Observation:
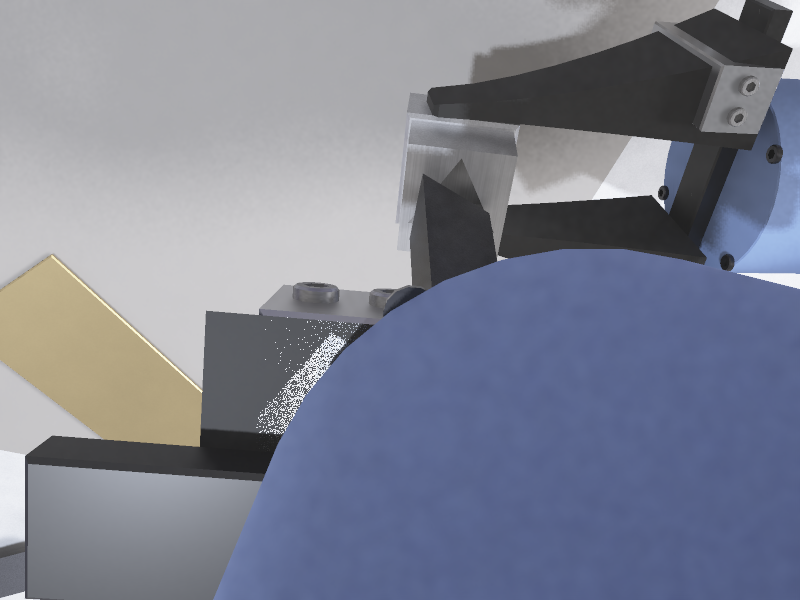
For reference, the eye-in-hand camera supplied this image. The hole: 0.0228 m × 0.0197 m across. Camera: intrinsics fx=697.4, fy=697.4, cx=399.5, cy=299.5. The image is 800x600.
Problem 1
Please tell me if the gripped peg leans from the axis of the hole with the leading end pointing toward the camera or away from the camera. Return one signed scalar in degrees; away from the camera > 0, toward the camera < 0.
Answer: -15
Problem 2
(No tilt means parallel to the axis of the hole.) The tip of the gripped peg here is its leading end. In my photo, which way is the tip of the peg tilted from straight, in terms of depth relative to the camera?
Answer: Toward the camera
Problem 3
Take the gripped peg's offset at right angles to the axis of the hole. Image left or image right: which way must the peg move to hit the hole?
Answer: Image right
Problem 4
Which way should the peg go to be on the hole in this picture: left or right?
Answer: right
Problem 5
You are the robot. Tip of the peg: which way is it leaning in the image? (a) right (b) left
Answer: b
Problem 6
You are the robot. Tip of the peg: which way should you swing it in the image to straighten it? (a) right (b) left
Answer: a
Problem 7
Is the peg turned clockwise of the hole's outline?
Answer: No.
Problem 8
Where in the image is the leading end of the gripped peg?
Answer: (440, 208)
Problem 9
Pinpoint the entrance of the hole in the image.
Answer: (454, 205)
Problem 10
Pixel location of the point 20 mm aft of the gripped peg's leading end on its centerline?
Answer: (446, 265)
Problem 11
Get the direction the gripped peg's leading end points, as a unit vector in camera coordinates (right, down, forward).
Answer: [-0.03, -0.76, 0.65]
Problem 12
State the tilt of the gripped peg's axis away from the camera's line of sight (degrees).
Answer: 43°
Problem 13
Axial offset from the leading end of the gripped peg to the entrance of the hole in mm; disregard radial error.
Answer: 3.0 mm
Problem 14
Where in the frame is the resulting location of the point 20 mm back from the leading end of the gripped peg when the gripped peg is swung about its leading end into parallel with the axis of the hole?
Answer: (438, 248)
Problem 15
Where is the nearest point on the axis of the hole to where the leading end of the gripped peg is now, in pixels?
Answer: (454, 211)
